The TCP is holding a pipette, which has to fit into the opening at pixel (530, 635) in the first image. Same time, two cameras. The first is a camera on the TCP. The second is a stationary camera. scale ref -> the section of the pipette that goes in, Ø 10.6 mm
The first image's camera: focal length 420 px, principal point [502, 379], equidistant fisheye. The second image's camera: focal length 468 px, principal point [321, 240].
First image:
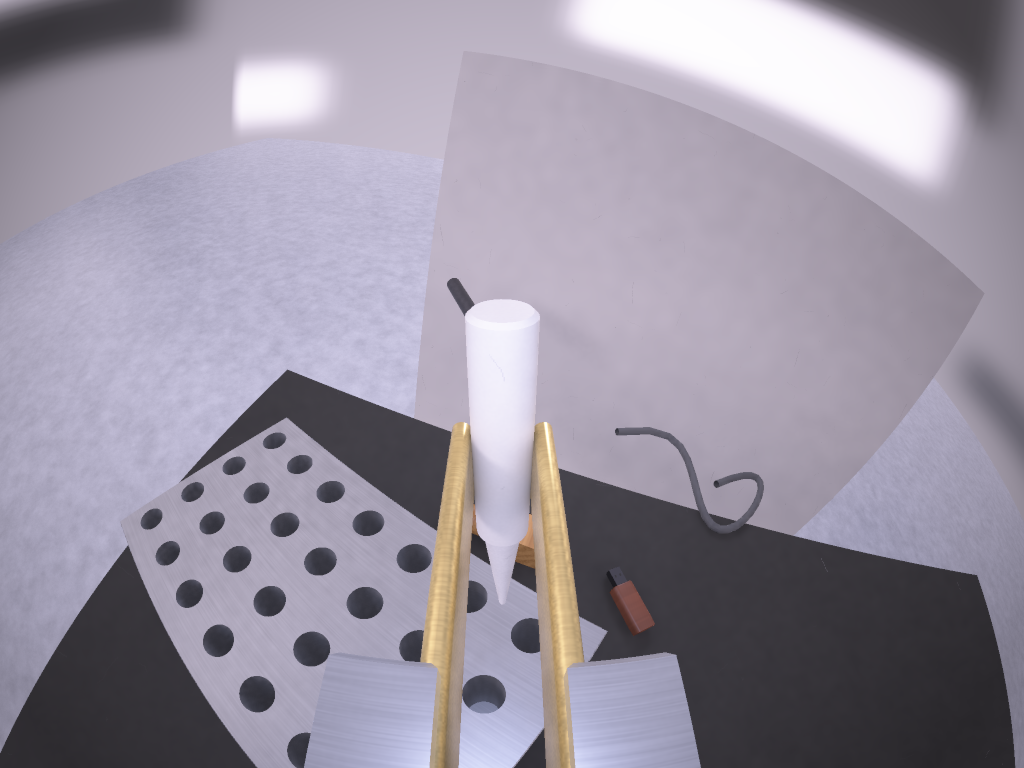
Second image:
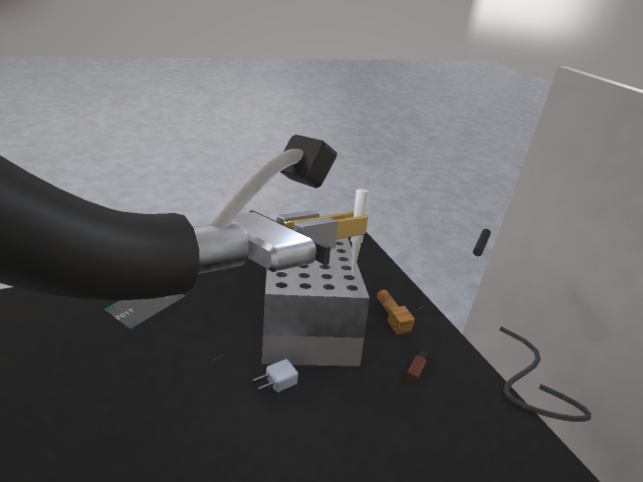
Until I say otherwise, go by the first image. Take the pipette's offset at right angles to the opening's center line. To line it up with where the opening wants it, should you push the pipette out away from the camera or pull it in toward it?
Pull in
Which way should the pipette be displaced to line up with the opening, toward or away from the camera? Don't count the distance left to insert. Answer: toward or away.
toward
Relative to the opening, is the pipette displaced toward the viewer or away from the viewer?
Away from the viewer
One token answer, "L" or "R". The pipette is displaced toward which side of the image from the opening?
L
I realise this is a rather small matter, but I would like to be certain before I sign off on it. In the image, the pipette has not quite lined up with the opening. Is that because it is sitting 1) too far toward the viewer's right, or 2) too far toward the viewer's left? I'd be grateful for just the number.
2
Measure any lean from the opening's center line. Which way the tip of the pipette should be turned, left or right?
It should be turned to the left.
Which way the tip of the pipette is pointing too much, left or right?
It points too much to the right.
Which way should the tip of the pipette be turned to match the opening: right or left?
Left
